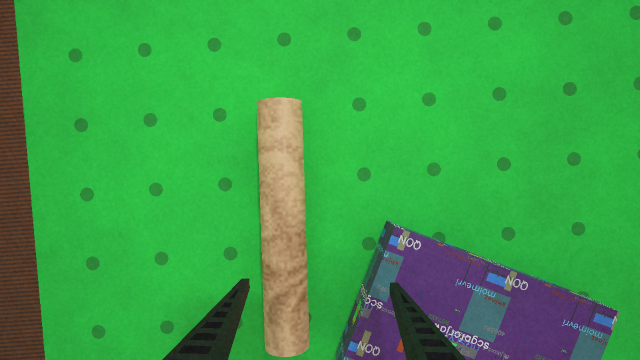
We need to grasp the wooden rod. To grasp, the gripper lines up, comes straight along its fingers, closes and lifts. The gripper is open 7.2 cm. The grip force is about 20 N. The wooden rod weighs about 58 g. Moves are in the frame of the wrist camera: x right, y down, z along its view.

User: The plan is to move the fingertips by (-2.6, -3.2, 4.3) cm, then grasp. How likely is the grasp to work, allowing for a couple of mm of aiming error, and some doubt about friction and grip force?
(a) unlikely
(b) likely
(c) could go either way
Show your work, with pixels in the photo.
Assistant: Open fingertips: (222, 213) and (335, 216)
Their height above the table: 1.3 cm
Way in: clear.
The fingers overlap it by 1.6 cm from their tips.
Width at the pads: 2.8 cm
Once gripped, the pads press on it head-on.
Weight: about 58 g
Center of mass: (283, 224)
The pads can hold that.
Answer: b

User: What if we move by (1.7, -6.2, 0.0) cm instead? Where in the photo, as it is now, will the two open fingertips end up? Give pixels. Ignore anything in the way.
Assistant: (281, 163) and (421, 167)

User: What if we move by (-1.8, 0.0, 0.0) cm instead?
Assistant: (215, 283) and (355, 287)

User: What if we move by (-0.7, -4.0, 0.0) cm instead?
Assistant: (236, 206) and (376, 210)

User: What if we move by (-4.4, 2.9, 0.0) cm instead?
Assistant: (164, 339) and (303, 343)

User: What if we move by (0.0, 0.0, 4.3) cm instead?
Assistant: (262, 264) and (376, 267)
